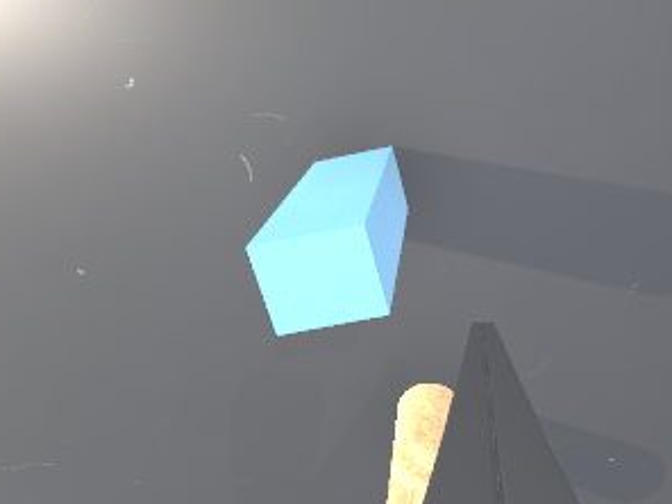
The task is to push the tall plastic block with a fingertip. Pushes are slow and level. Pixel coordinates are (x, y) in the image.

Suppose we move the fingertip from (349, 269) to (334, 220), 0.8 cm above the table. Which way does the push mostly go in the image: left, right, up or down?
up

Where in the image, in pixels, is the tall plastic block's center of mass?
(345, 223)

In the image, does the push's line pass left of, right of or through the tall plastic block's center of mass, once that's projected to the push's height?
Left of it

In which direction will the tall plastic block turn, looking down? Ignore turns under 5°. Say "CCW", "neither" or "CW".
CW
